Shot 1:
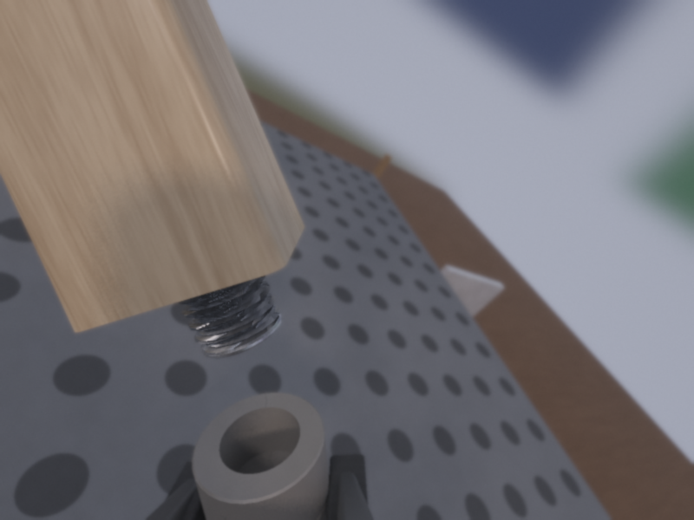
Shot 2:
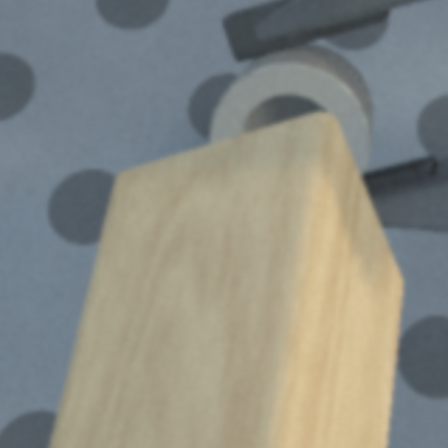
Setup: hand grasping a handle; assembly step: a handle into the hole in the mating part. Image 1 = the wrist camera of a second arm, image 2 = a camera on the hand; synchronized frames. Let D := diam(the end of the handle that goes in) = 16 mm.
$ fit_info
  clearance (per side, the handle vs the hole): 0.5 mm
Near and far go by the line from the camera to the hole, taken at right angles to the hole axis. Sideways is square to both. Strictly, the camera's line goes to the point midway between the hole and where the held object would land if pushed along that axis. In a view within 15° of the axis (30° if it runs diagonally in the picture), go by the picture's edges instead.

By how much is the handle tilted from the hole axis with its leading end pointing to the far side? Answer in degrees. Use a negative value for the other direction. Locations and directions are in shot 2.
-14
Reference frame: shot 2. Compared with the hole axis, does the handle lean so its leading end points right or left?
Left
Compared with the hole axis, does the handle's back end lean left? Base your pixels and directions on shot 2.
No
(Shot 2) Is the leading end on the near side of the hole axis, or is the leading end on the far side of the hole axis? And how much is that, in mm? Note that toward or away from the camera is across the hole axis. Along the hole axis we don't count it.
Near side, 0.3 mm
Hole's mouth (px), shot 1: (260, 437)
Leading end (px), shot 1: (244, 334)
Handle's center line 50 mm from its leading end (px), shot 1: (115, 46)
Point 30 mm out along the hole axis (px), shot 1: (239, 314)
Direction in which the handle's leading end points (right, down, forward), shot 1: [0.30, 0.91, 0.28]
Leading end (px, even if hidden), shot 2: (272, 182)
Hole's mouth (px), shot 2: (289, 142)
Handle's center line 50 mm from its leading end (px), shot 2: (231, 422)
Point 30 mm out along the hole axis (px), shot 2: (269, 193)
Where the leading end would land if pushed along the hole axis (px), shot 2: (289, 140)
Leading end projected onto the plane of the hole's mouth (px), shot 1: (262, 437)
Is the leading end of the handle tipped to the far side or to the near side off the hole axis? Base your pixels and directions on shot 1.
Near side
